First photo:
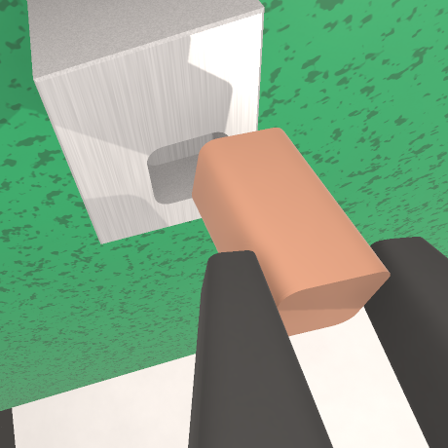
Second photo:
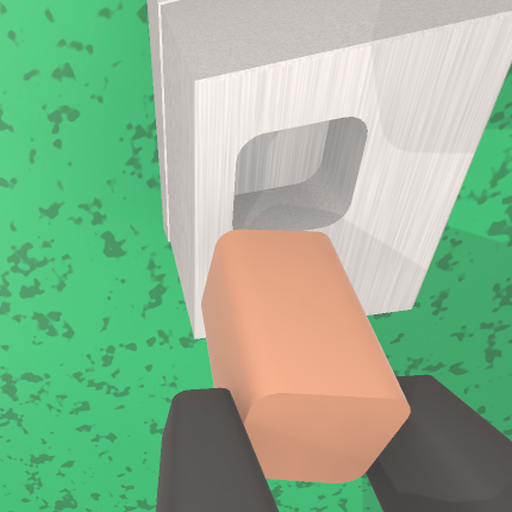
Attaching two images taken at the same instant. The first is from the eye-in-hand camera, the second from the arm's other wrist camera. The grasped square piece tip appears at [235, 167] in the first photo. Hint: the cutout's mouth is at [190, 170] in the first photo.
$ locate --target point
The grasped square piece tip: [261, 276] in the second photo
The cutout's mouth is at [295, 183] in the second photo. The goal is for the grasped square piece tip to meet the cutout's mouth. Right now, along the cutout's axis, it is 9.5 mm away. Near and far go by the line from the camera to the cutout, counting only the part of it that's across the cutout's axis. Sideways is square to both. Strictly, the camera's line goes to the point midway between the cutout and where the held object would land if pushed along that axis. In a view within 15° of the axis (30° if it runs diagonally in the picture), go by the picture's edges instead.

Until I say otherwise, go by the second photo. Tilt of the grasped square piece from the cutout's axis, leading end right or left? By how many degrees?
right, 3°
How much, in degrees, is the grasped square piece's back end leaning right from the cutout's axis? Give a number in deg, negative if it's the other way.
-3
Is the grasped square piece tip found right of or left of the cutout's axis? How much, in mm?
left, 8.7 mm
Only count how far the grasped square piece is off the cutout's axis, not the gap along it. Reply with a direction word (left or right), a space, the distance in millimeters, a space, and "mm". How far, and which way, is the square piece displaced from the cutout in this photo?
left 8.7 mm
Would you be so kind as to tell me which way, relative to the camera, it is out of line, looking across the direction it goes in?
Away from the camera
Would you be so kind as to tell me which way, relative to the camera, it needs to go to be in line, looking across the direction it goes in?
Toward the camera
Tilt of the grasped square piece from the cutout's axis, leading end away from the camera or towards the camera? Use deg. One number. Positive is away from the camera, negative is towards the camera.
4
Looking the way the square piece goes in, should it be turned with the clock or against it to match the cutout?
Against it
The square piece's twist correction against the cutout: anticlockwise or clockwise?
The twist correction is anticlockwise.
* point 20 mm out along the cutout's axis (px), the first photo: [220, 248]
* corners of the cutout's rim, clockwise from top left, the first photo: [144, 152], [230, 127], [230, 187], [156, 207]
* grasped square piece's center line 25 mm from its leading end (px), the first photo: [308, 288]
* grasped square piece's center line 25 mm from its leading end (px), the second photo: [303, 416]
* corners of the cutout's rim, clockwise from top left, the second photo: [237, 138], [373, 111], [346, 223], [231, 242]
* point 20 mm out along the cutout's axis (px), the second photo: [347, 273]
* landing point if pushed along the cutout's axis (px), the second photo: [245, 237]
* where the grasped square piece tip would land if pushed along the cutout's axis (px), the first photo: [219, 133]
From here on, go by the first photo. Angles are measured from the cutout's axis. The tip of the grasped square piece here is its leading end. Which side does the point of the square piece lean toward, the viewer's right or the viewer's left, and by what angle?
The viewer's left, 4°
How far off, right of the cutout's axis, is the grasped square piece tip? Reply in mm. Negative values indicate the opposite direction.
7.7
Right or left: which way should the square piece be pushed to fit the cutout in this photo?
It should be pushed to the left.
